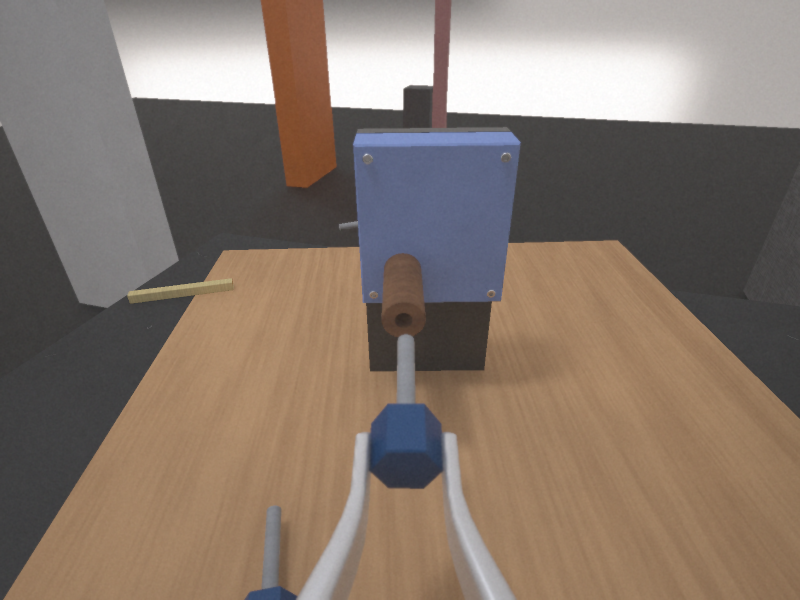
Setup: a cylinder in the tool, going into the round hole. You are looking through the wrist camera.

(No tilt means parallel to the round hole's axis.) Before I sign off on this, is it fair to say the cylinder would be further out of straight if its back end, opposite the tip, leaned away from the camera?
Yes

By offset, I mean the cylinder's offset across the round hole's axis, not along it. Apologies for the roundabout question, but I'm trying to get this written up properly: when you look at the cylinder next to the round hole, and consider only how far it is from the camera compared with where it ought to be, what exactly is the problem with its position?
It's too close to the camera

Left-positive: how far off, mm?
-0.7 mm
